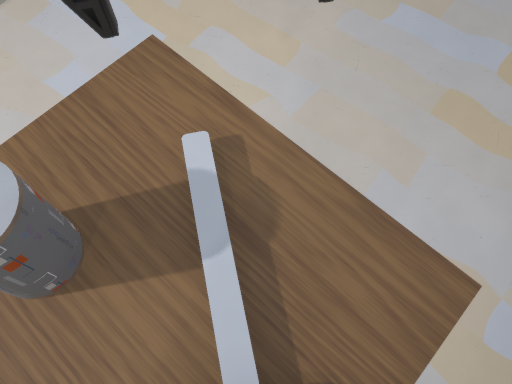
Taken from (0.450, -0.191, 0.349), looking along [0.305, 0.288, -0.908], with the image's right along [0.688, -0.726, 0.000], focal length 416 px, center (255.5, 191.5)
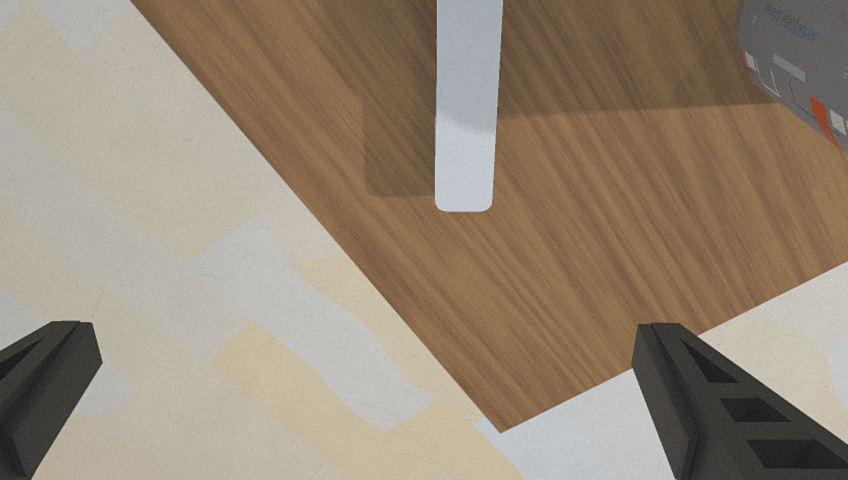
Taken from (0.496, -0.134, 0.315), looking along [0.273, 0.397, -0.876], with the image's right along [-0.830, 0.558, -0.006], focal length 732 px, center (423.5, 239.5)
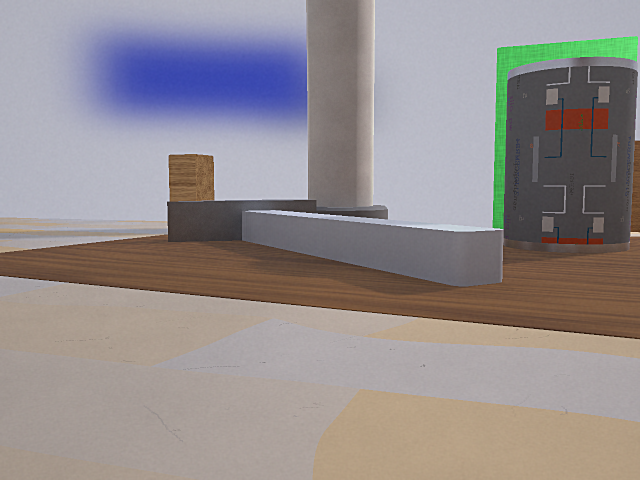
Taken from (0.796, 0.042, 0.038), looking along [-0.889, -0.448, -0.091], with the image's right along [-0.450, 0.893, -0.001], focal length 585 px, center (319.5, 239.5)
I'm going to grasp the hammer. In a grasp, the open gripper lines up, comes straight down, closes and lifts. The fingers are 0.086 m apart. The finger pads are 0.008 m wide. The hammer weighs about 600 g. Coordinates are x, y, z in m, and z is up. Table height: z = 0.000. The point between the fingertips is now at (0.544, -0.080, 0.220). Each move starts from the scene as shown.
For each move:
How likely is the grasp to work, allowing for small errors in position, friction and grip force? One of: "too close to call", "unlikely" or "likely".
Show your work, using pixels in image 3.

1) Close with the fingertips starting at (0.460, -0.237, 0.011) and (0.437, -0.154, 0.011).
Open fingertips: (186, 224) and (301, 225)
Their height above the table: 0.011 m
Way in: clear.
The fingers overlap it by 0.017 m from their tips.
They meet a corner or a slope.
That's too steep for friction to hold.
Answer: unlikely

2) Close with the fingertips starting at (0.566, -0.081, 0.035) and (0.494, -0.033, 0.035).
Open fingertips: (305, 193) and (453, 192)
Their height above the table: 0.035 m
Way in: clear.
Between the pads: nothing. They close 0.014 m short of it.
Answer: unlikely
